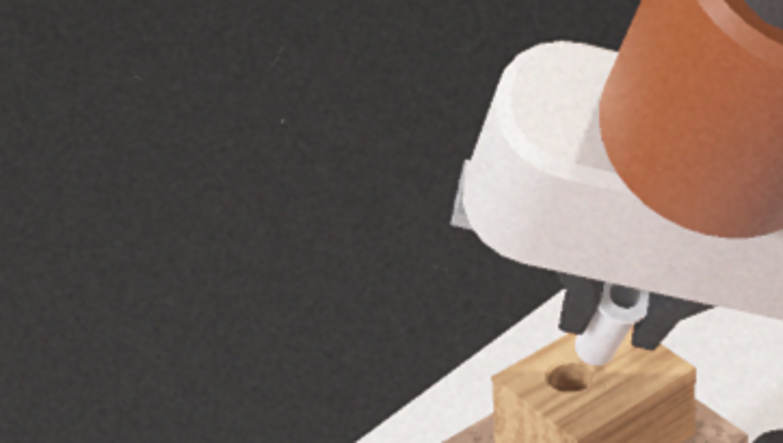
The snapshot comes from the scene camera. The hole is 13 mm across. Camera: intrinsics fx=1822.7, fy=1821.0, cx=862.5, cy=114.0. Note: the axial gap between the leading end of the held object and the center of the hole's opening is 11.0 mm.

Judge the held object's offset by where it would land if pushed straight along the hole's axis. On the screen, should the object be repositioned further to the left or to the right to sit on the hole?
It should be repositioned further to the left.
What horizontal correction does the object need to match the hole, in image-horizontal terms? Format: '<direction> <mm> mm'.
left 7.2 mm
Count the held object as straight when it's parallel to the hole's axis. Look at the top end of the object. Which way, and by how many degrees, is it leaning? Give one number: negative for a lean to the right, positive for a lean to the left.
-13.6°
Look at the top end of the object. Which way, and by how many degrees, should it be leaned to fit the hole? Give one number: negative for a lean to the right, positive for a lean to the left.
+13.6°
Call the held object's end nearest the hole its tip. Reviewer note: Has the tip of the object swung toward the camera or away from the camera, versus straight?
The tip has swung 25.7° away from the camera.
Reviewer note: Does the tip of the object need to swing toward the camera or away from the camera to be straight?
The tip needs to swing 25.7° toward the camera.
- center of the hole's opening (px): (570, 375)
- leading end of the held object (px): (595, 346)
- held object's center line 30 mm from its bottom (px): (621, 300)
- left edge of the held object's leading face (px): (575, 345)
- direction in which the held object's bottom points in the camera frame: [-0.35, 0.52, 0.78]
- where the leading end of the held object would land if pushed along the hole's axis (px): (596, 376)
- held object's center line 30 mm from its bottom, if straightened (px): (594, 262)
